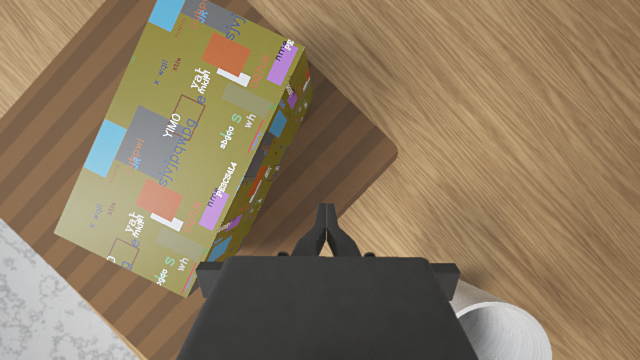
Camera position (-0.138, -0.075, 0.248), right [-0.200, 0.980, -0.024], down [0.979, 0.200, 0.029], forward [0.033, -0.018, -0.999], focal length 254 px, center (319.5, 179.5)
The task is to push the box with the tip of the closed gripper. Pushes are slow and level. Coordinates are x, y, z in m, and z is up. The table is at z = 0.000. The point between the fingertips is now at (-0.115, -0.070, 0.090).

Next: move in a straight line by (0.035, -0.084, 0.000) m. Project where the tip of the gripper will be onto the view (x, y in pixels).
(185, 237)

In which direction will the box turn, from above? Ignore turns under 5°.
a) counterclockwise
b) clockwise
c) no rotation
b
